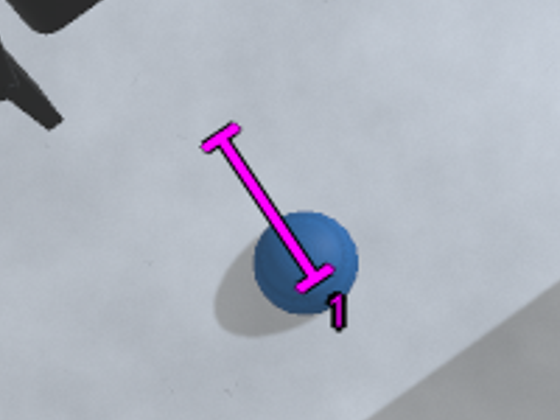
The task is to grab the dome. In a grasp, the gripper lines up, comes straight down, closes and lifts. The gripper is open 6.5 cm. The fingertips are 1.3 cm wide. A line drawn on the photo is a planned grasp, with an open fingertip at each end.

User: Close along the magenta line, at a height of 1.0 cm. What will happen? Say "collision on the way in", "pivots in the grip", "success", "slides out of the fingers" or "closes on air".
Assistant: collision on the way in
